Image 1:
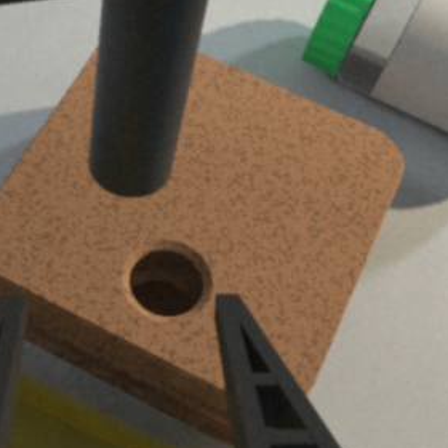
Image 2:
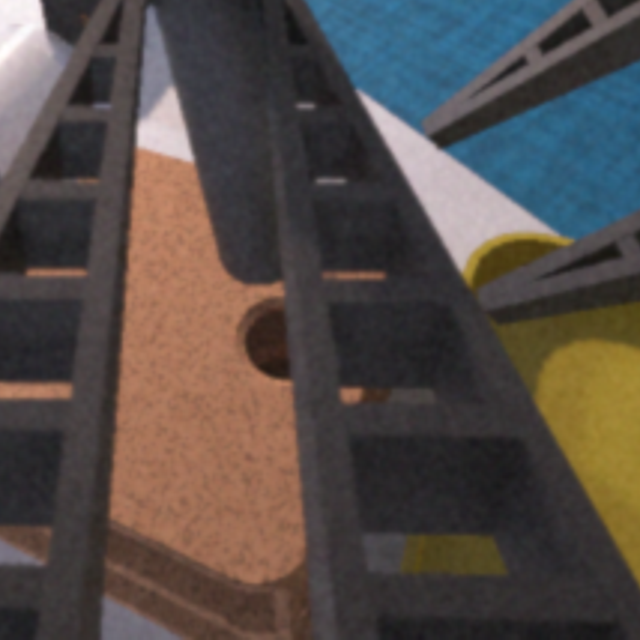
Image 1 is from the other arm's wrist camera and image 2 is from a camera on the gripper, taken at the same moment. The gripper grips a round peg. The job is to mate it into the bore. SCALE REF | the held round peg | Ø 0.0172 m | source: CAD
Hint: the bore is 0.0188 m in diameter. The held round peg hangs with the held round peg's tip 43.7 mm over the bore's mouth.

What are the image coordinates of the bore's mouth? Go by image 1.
[167, 280]
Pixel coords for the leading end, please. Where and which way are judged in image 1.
[129, 170]
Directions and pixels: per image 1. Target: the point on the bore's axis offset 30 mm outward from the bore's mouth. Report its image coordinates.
[185, 221]
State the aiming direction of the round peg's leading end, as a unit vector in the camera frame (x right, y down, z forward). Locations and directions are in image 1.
[-0.05, 0.56, 0.83]
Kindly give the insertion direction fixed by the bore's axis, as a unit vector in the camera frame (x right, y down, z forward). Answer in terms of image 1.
[-0.05, 0.47, 0.88]
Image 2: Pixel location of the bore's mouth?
[285, 338]
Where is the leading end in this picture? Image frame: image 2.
[264, 255]
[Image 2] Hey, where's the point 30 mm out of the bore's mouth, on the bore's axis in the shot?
[280, 246]
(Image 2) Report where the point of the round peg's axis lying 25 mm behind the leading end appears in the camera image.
[242, 159]
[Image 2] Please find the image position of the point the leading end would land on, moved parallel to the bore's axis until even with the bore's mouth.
[274, 396]
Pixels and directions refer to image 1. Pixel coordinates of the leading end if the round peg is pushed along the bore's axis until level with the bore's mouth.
[113, 263]
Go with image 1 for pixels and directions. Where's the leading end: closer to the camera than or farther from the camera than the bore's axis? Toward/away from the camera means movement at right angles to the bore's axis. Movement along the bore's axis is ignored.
farther
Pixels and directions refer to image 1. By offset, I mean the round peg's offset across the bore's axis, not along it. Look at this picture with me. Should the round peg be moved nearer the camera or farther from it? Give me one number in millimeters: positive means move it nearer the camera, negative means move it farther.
+0.9 mm
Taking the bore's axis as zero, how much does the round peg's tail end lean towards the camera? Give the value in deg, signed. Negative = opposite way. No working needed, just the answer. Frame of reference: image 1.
-6.1
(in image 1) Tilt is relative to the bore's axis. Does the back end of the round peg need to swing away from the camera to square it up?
No
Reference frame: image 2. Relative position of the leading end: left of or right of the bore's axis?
left
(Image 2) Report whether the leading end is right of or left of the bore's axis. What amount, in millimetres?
3.2 mm left
